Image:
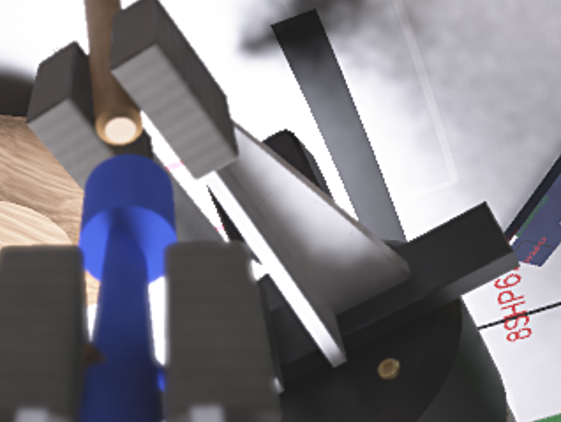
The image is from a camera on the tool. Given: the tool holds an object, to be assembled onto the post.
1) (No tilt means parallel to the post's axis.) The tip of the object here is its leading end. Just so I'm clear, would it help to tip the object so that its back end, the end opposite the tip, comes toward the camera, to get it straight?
No
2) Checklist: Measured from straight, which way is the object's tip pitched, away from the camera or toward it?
The tip is pitched 12° away from the camera.
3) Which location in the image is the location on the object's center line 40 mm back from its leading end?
(126, 354)
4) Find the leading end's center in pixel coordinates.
(128, 193)
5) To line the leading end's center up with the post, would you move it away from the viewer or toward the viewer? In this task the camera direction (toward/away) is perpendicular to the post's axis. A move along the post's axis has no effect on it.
away
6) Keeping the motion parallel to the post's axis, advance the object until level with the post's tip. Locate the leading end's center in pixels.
(118, 123)
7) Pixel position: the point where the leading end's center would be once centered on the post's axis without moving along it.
(130, 201)
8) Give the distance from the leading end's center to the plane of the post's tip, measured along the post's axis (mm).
19.3 mm
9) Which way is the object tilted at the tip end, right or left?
Right
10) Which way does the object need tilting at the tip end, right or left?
Left
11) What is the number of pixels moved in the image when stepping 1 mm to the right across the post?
5.6
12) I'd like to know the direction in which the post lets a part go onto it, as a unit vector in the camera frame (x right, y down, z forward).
[-0.09, -0.70, 0.71]
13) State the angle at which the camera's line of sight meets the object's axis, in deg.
29°
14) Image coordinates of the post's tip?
(120, 130)
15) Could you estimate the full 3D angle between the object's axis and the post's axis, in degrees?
13°
